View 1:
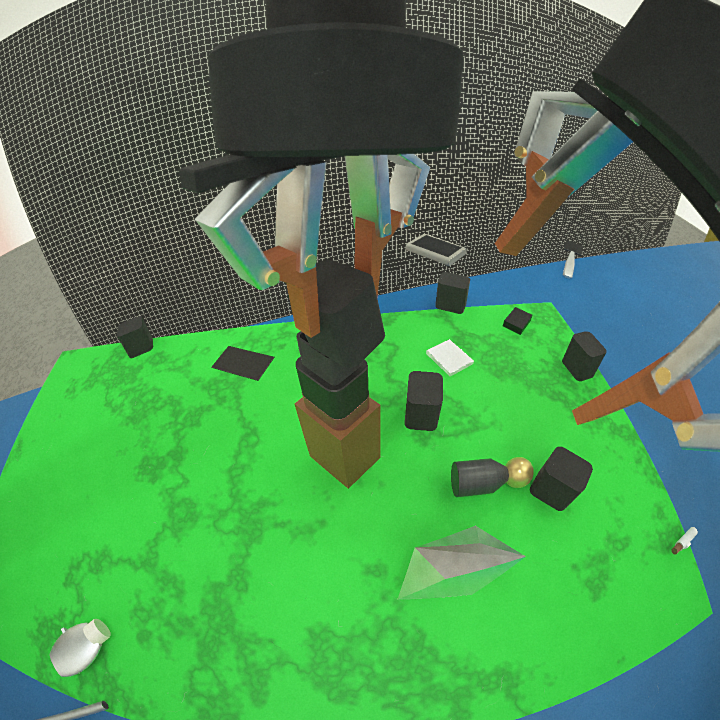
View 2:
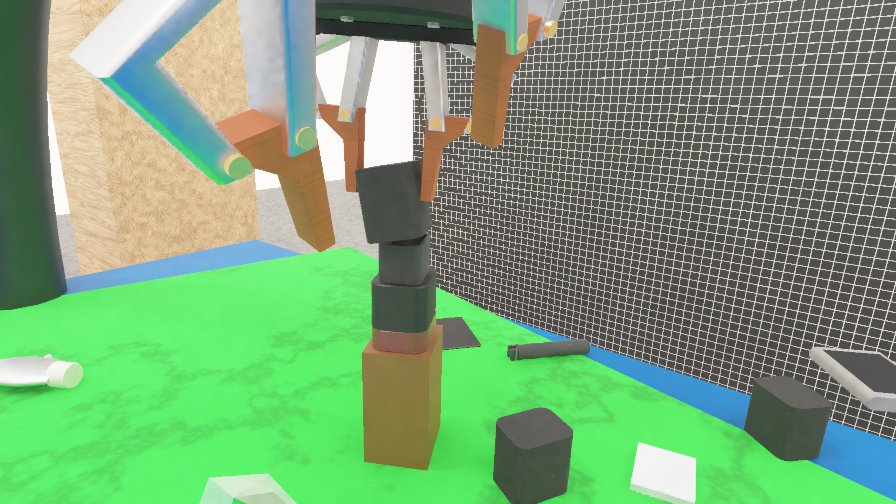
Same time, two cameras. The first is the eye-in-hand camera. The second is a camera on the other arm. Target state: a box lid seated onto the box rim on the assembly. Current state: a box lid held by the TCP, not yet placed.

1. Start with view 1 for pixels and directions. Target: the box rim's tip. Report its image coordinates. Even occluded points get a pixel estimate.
[327, 336]
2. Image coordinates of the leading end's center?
[346, 338]
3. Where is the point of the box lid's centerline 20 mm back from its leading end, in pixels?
[335, 306]
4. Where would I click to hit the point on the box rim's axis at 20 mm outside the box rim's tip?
[322, 303]
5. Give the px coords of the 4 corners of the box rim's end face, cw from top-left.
[293, 335], [324, 315], [361, 337], [330, 360]
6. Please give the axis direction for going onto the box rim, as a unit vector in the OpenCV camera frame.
[0.04, 0.72, 0.70]
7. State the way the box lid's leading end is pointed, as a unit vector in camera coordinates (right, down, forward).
[0.20, 0.63, 0.75]
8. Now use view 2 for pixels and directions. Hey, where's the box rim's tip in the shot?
[405, 238]
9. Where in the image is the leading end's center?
[401, 234]
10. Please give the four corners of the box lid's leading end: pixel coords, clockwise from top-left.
[363, 244], [384, 231], [434, 225], [421, 238]
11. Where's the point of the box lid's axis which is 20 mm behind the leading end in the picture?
[394, 191]
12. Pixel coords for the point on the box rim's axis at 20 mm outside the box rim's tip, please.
[405, 198]
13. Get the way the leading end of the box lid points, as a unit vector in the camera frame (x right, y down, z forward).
[0.14, 0.97, 0.19]
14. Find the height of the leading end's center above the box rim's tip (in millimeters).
5 mm
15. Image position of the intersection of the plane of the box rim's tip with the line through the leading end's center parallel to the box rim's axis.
[401, 245]
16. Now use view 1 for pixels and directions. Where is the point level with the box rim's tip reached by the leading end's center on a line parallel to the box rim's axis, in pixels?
[346, 346]
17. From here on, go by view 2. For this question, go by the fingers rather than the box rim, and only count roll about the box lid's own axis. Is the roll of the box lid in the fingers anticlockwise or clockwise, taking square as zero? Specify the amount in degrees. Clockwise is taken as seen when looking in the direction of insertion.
0 degrees
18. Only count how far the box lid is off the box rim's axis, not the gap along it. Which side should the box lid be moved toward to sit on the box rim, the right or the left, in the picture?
right
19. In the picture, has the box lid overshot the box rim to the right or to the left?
It has overshot to the left.
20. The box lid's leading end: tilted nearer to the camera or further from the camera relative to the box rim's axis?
nearer
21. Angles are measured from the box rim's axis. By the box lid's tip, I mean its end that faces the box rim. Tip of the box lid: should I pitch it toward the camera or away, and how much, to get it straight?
Away, 5°
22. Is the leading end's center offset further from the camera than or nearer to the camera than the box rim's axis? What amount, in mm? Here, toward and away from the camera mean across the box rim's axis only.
nearer, 12 mm
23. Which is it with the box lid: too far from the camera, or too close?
Too close to the camera, 12 mm.
